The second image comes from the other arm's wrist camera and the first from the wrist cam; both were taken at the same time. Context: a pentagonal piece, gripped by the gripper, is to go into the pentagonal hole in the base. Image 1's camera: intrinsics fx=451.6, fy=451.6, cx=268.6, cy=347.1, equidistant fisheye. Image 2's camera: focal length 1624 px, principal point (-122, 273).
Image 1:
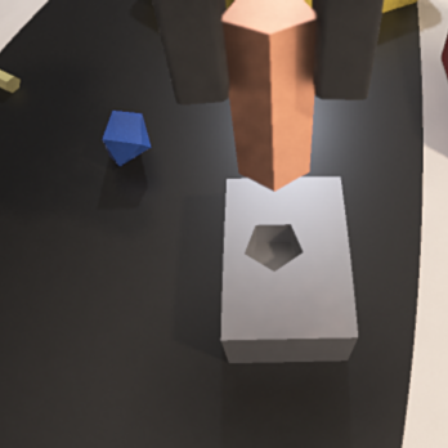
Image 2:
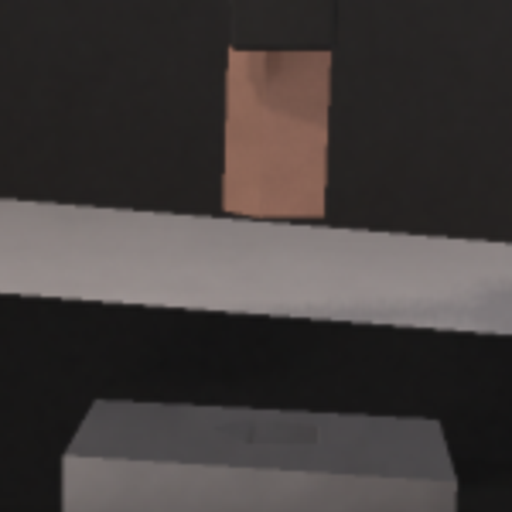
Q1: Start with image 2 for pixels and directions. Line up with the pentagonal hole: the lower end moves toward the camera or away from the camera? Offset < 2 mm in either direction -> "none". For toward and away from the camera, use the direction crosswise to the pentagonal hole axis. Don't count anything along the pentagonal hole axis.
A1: none
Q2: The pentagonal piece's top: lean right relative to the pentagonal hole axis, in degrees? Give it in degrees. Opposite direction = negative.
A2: 0
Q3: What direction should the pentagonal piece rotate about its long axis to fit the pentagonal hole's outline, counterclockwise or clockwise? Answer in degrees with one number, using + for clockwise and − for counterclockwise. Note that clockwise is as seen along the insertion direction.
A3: 0
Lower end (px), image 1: (273, 164)
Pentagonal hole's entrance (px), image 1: (273, 244)
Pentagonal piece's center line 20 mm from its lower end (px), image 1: (271, 93)
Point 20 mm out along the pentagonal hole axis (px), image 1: (272, 201)
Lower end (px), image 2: (278, 212)
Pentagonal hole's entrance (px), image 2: (270, 431)
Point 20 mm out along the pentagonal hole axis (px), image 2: (275, 300)
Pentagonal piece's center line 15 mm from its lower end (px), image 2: (282, 109)
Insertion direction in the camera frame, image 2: [0.00, 0.99, 0.16]
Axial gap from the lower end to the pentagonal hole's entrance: 33.2 mm
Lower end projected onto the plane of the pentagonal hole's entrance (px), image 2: (270, 432)
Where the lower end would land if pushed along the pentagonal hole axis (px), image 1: (275, 244)
